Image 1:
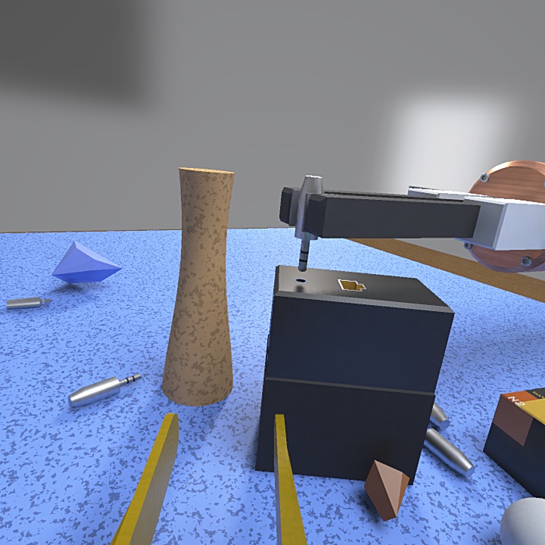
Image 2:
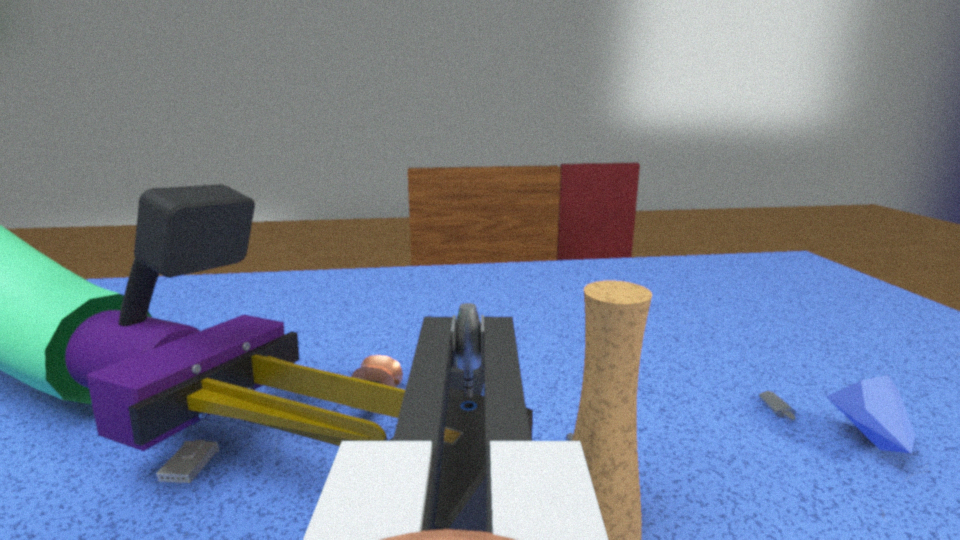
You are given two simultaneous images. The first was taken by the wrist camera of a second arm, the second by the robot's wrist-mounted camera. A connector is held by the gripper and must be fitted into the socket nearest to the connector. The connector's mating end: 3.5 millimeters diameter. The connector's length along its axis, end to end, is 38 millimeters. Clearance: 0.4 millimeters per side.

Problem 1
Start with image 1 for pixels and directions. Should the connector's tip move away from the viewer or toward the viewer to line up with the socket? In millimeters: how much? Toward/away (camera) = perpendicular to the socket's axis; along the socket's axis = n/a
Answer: 0 mm
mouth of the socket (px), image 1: (300, 280)
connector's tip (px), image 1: (302, 270)
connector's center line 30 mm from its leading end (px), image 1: (311, 197)
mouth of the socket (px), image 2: (468, 405)
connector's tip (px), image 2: (468, 396)
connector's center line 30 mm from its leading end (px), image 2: (468, 325)
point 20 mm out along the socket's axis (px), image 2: (468, 360)
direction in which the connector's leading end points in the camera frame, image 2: [0.00, 0.95, 0.31]
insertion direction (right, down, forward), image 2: [0.00, 0.95, 0.31]
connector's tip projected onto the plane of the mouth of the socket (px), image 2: (468, 405)
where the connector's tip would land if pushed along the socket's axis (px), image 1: (300, 280)
